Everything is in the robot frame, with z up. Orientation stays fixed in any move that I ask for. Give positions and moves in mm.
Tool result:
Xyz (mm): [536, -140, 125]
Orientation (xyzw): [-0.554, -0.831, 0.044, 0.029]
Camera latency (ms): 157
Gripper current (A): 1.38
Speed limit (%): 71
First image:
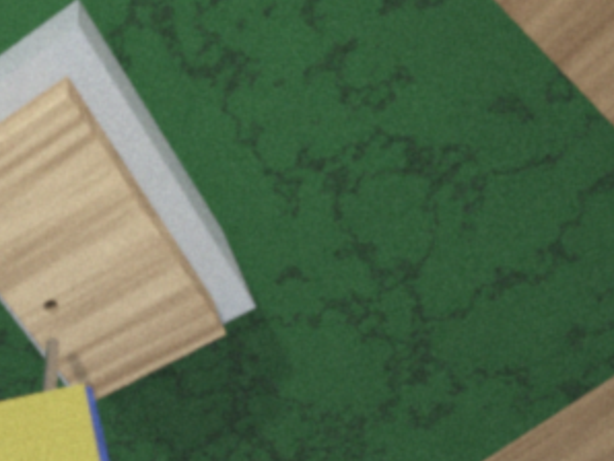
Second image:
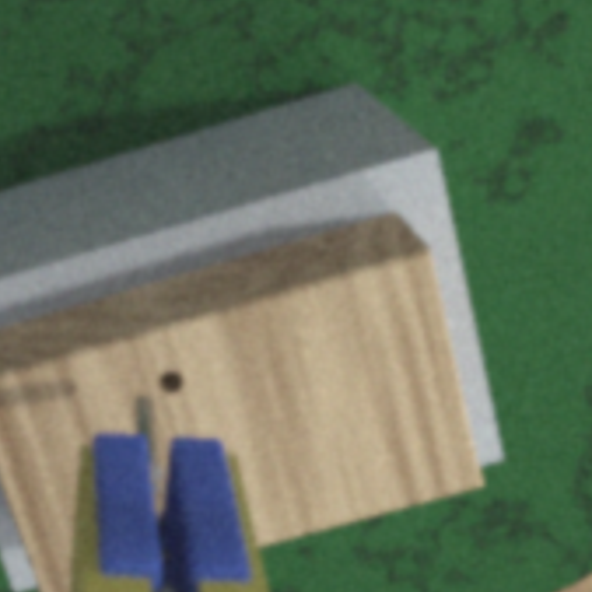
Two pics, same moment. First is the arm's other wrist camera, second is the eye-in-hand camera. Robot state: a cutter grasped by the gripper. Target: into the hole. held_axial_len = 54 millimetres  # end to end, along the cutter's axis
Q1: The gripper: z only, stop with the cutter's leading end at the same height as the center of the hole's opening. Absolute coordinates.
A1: [536, -140, 115]
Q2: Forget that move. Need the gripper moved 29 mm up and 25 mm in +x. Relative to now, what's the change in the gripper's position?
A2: [25, 0, 29]
